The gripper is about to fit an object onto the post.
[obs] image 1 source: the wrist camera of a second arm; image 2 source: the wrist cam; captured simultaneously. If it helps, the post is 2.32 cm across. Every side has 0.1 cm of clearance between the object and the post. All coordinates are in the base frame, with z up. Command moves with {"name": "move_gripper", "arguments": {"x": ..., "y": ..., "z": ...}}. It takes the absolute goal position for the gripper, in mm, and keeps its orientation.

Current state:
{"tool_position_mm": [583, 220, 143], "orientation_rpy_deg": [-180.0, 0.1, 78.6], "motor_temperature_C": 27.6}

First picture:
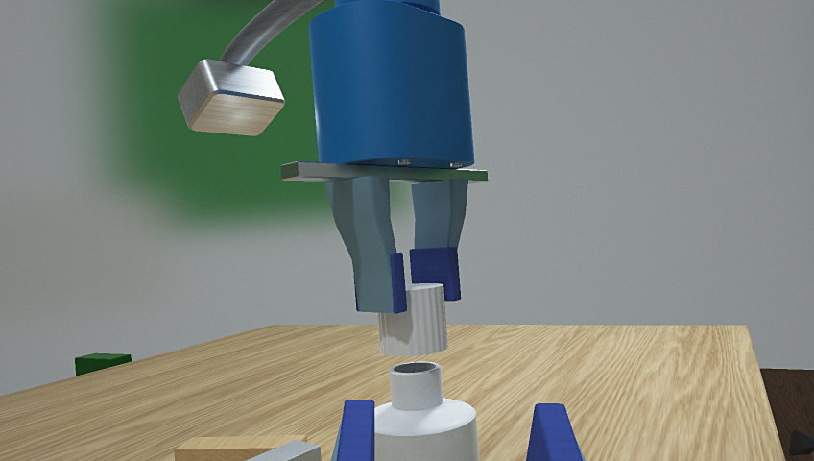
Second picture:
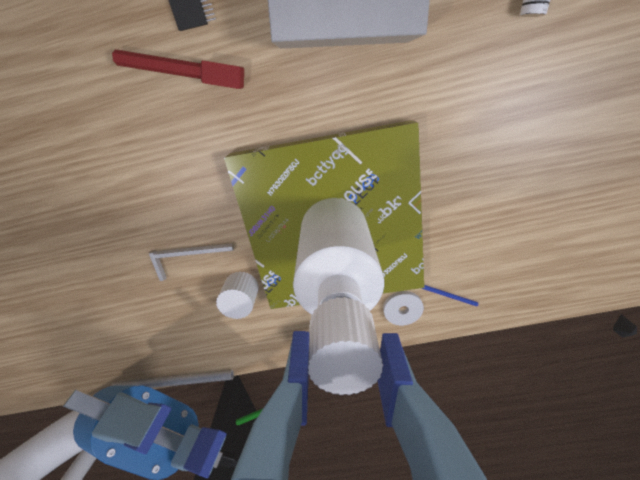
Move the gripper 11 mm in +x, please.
{"name": "move_gripper", "arguments": {"x": 594, "y": 220, "z": 143}}
